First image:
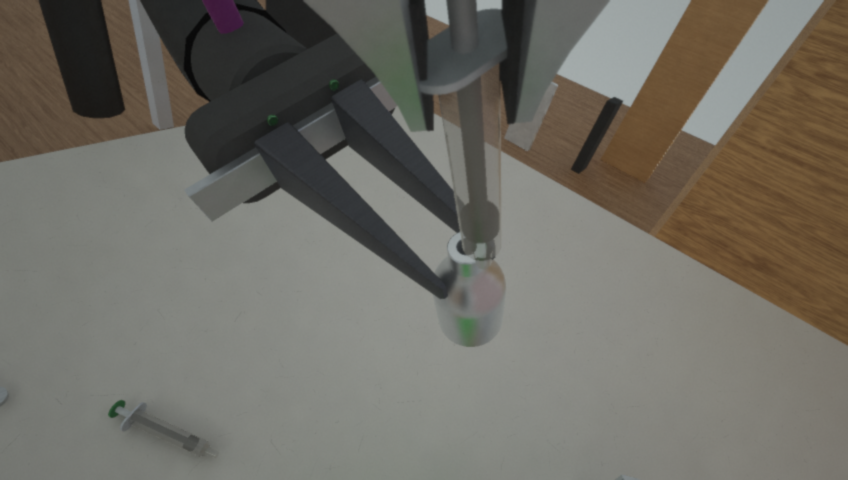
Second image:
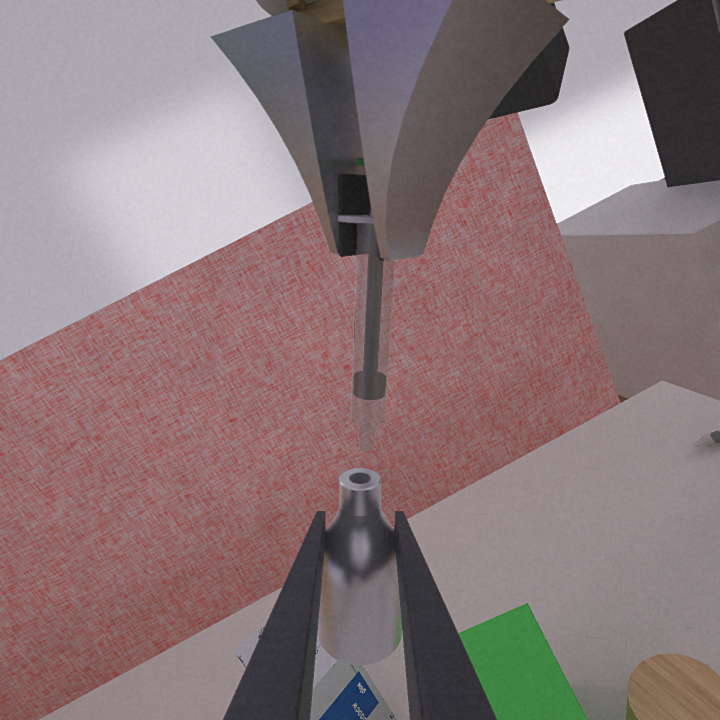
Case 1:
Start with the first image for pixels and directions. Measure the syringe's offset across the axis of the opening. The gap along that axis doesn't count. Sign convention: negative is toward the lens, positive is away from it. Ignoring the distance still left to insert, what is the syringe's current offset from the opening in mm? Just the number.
-9

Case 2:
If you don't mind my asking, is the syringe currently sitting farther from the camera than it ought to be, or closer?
closer

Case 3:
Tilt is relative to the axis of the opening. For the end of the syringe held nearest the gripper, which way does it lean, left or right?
left

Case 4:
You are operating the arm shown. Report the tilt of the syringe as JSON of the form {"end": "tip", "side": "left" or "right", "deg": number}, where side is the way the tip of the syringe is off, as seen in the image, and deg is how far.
{"end": "tip", "side": "right", "deg": 3}

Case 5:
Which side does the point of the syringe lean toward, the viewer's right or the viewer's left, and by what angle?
The viewer's right, 3°

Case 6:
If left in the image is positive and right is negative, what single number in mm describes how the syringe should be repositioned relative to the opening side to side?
+5 mm

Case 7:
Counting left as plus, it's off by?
-5 mm
